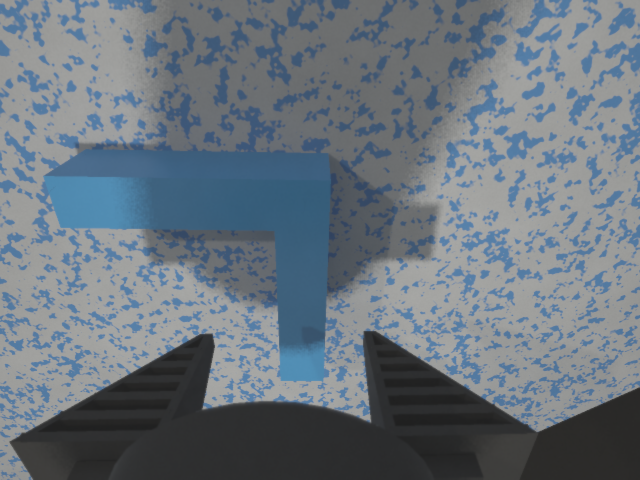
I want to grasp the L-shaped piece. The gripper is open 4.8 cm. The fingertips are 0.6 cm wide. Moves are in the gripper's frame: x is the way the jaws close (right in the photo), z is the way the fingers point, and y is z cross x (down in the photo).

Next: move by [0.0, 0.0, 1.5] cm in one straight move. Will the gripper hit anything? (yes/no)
no
